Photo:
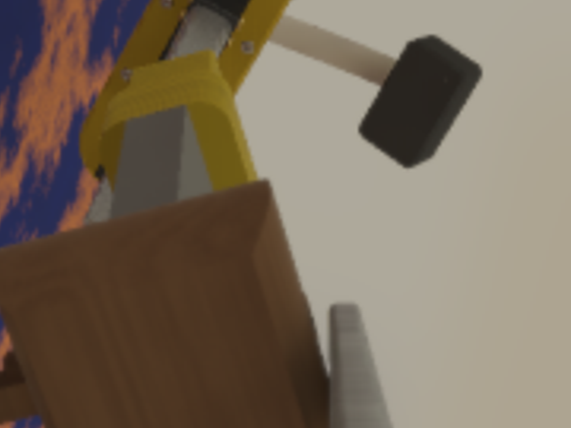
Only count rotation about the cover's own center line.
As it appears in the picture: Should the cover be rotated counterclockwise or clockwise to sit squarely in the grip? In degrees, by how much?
13° clockwise
